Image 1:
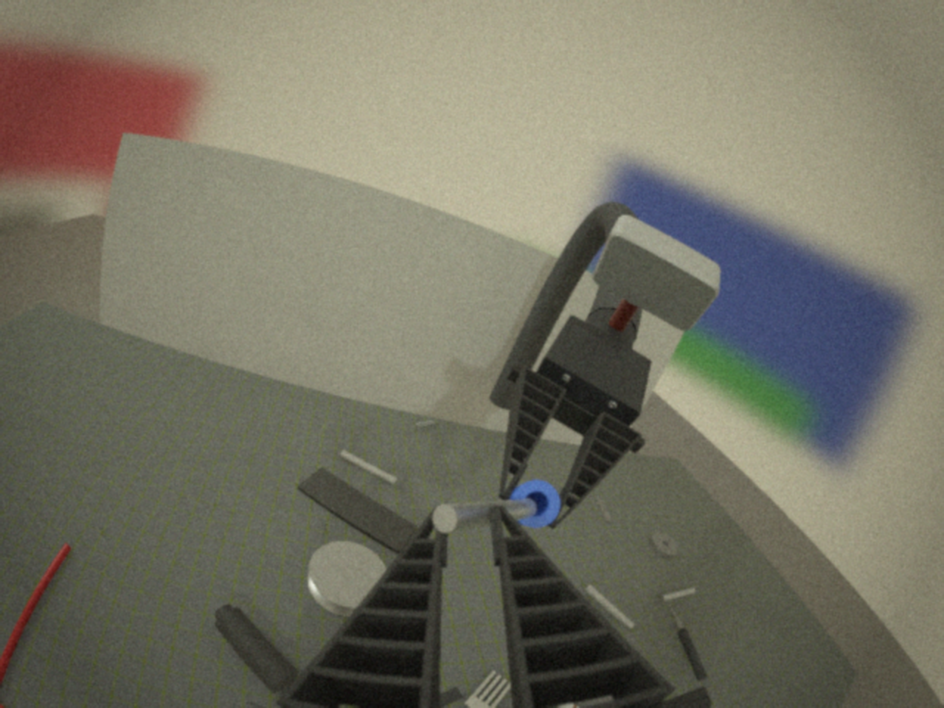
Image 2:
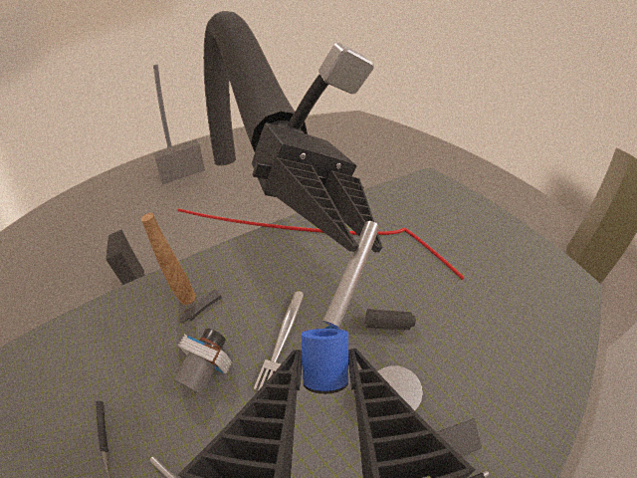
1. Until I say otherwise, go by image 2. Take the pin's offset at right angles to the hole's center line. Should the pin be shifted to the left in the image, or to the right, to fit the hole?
It should be shifted to the left.
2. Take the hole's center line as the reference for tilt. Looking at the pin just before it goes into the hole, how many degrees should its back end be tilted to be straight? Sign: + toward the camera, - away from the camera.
+21°
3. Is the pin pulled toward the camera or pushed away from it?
pushed
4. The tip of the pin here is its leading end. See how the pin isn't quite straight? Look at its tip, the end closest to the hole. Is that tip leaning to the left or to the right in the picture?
Left
